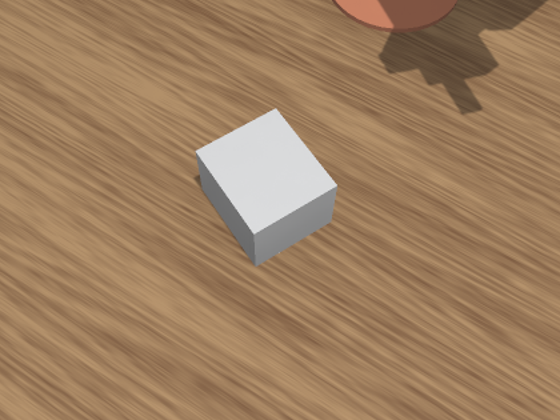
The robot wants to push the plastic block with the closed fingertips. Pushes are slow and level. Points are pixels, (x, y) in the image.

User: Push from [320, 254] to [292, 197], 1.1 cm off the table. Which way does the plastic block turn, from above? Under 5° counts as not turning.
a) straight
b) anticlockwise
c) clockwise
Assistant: b
